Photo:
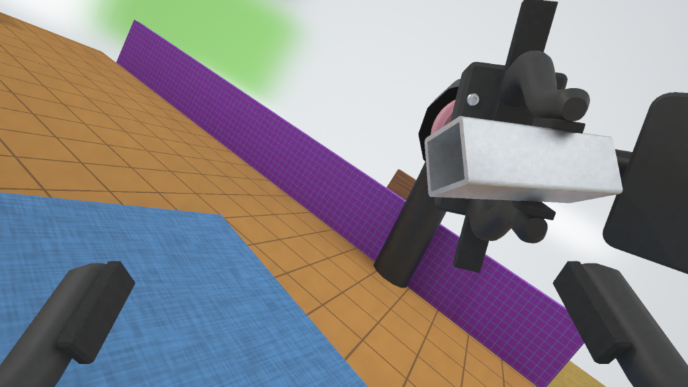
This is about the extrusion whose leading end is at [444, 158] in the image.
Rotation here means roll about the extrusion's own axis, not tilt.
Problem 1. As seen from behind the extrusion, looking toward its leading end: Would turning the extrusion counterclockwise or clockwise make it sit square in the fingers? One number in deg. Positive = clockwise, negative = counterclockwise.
-29
